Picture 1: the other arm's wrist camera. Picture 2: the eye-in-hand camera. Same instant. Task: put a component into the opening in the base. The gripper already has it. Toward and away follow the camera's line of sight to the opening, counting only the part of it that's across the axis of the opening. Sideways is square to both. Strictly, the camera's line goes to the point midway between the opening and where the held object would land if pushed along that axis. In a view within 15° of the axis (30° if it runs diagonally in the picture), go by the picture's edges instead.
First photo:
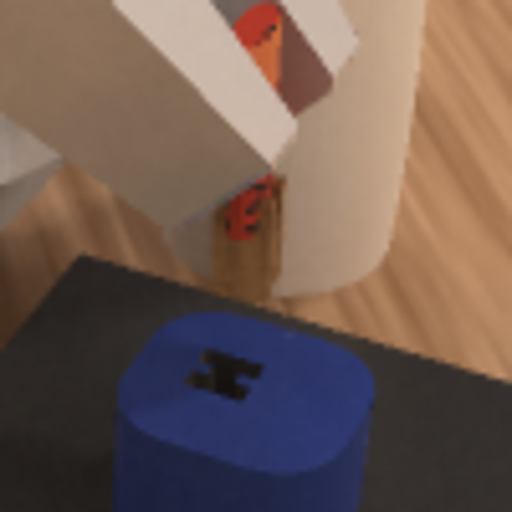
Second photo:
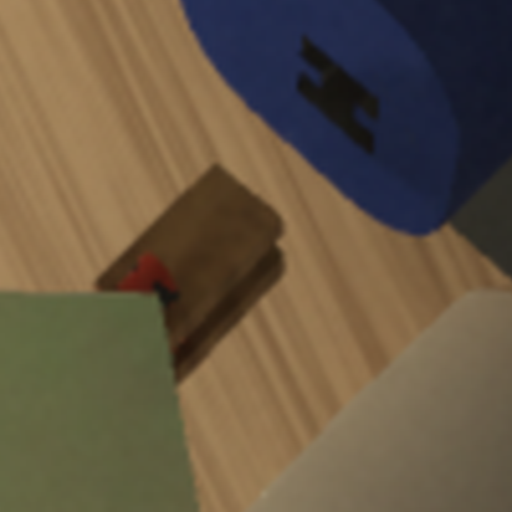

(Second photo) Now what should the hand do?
Tilt the component's back end 3° up in the image, pivoting on its tip. Roll it 6° clockwise, as seen from its back end. Move the component 1.8 mm up in the image and 4.3 mm toward the camera. Then slide it straight in.
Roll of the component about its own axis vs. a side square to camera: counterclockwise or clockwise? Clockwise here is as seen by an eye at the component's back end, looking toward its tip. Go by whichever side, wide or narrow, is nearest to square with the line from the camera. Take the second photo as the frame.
Counterclockwise
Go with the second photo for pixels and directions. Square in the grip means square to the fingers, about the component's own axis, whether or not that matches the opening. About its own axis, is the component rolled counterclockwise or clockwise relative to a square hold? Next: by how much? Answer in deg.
Counterclockwise, 6°
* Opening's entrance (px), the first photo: (224, 374)
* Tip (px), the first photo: (246, 284)
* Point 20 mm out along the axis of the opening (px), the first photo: (238, 208)
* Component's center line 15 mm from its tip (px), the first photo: (251, 154)
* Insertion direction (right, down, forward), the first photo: [-0.02, 0.78, 0.63]
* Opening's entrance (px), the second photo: (337, 95)
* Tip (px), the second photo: (251, 215)
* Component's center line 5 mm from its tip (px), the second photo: (199, 268)
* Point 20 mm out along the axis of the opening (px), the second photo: (112, 298)
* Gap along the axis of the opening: 8.0 mm
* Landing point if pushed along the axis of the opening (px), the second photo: (334, 139)
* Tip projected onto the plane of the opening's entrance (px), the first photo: (240, 348)
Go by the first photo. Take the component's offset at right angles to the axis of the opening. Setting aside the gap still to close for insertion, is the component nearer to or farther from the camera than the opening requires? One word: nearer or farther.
farther
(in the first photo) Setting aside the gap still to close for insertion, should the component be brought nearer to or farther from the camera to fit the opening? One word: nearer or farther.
nearer
